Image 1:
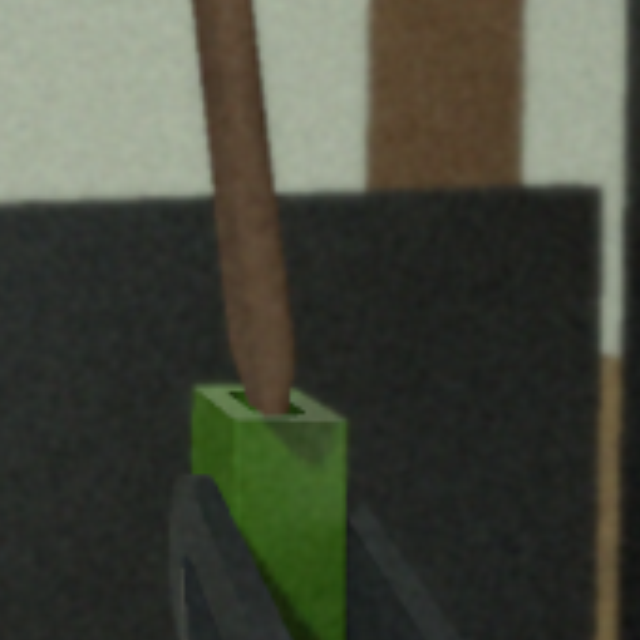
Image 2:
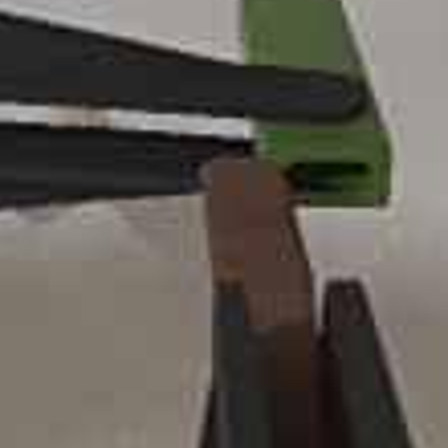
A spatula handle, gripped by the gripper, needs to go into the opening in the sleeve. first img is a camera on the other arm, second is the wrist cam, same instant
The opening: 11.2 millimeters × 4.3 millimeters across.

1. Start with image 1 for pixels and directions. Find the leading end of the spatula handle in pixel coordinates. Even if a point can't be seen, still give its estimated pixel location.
(268, 408)

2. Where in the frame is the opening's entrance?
(265, 402)

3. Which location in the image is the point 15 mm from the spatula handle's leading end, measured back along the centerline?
(244, 201)

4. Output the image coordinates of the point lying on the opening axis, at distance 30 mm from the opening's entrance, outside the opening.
(267, 28)

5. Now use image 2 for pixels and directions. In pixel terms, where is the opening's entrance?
(328, 177)

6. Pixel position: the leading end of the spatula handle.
(240, 163)

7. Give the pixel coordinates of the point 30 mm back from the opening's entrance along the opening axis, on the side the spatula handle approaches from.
(358, 301)

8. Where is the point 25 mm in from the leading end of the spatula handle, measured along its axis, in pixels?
(254, 238)

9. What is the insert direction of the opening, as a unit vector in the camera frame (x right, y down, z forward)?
[-0.06, -0.61, 0.79]

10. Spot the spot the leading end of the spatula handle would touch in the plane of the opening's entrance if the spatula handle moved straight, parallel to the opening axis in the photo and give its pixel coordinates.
(239, 158)

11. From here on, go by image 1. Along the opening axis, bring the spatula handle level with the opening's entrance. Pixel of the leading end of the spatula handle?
(267, 427)

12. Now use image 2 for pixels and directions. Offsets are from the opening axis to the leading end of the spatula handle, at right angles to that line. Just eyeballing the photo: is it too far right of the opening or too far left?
It's too far left.

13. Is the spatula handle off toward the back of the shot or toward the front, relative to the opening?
Toward the front

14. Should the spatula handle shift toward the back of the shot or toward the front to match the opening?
Toward the back

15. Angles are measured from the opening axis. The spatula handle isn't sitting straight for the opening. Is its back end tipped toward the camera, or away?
Toward

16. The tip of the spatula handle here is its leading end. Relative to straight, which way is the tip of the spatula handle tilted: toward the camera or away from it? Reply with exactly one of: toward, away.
away

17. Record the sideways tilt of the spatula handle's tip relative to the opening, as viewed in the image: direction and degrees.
Left, 2°

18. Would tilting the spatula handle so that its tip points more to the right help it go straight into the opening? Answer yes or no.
yes
